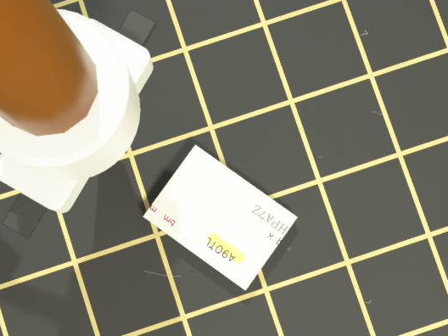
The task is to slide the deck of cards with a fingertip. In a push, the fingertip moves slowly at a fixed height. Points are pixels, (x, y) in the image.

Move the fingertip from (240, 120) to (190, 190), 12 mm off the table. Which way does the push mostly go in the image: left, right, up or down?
down

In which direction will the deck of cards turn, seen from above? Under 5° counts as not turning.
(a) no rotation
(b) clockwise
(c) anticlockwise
c
